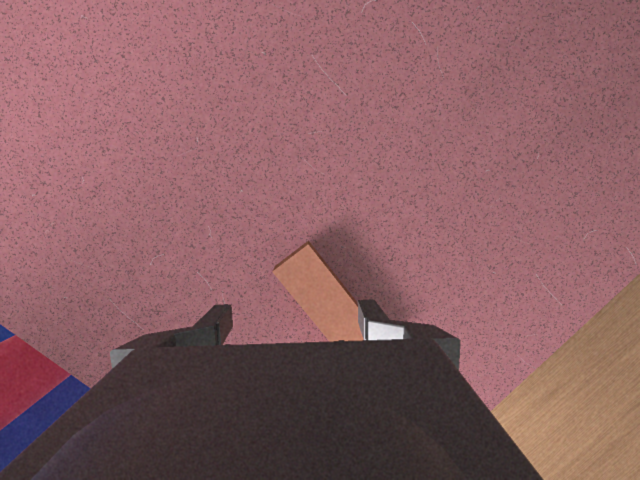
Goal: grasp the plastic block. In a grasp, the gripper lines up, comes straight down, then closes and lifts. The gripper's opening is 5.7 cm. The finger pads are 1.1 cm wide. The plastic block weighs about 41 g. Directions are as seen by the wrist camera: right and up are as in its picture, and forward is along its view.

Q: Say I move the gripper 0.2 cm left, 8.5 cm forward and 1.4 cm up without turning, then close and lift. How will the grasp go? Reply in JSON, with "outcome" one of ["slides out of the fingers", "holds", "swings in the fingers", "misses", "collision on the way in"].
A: {"outcome": "holds"}

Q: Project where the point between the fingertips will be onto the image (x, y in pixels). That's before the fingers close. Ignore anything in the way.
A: (301, 266)

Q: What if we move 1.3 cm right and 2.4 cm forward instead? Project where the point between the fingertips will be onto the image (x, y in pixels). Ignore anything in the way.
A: (324, 302)

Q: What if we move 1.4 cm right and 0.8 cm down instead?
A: (326, 330)

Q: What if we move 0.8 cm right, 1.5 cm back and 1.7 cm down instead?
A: (311, 362)

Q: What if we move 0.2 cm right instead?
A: (300, 313)

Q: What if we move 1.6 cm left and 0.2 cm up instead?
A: (260, 308)

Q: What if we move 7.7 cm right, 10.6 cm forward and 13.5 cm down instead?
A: (403, 454)
